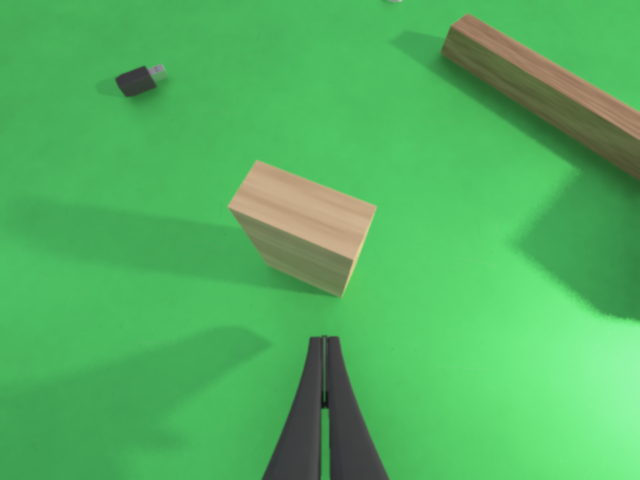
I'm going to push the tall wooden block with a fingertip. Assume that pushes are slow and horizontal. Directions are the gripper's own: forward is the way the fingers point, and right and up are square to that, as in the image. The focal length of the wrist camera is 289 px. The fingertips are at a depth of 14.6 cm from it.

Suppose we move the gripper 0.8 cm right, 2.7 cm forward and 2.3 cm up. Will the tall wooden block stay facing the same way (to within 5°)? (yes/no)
no
